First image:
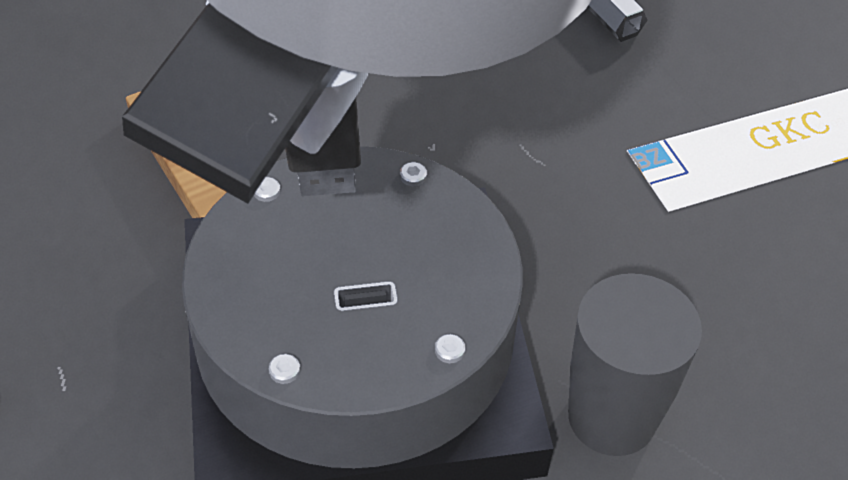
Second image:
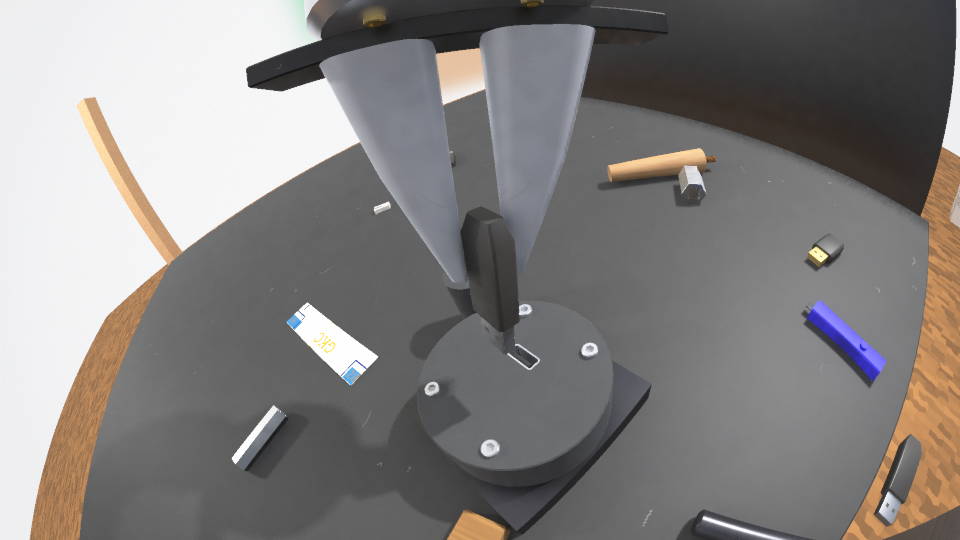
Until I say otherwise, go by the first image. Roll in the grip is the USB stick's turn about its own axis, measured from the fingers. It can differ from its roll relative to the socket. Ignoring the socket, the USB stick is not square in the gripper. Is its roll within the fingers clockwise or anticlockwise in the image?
Anticlockwise

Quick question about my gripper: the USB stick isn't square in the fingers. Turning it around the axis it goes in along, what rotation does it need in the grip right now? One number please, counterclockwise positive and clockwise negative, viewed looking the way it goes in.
-32°

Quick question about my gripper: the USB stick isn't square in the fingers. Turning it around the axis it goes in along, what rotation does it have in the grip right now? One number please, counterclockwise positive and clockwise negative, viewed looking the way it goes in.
32°

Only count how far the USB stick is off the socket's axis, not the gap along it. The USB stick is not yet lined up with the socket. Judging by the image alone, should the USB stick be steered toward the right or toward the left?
Toward the right

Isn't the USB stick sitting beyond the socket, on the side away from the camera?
Yes

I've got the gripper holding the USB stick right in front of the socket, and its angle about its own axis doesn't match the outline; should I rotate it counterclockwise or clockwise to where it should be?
Rotate it 4° counterclockwise.

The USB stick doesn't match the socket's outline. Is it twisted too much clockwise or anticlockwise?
clockwise

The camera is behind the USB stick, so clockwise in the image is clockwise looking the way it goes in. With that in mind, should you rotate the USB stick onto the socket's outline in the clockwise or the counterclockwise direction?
Rotate it in the counterclockwise direction.

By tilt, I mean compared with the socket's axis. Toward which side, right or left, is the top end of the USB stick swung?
left

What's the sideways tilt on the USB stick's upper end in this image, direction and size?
Left, 2°

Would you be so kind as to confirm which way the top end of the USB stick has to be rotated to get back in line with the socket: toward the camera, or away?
Away

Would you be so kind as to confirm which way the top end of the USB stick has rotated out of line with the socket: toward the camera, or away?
Toward

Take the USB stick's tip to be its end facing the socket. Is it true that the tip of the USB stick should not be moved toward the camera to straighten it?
No
